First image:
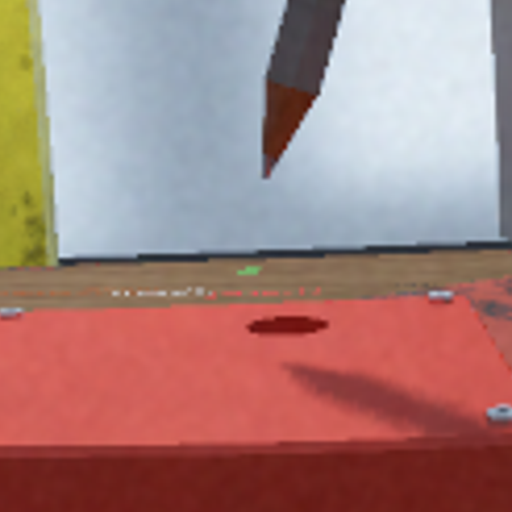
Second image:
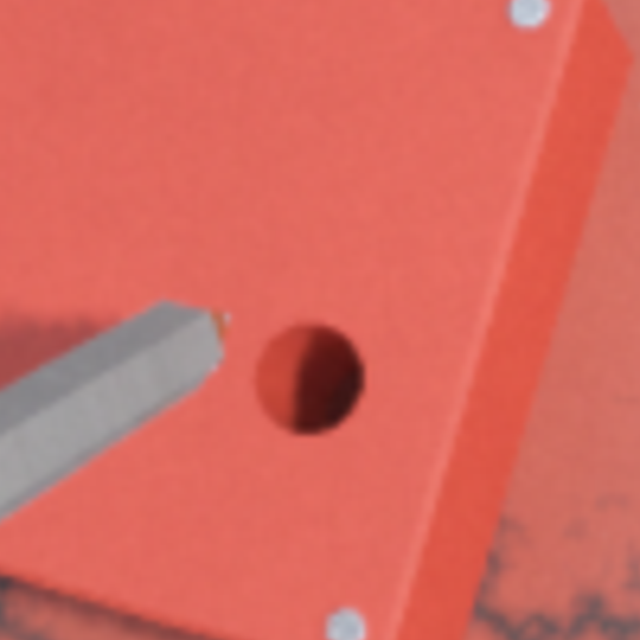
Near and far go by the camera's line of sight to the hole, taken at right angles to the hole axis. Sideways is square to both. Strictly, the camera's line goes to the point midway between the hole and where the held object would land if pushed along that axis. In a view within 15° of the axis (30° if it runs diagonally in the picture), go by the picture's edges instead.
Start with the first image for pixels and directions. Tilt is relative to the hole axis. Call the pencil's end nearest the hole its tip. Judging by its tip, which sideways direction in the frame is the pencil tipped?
Left

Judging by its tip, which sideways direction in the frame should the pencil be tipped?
Right

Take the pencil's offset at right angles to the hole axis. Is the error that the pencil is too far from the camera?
No

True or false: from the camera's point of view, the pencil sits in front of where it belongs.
True

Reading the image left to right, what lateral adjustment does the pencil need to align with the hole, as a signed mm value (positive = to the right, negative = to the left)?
+2.7 mm
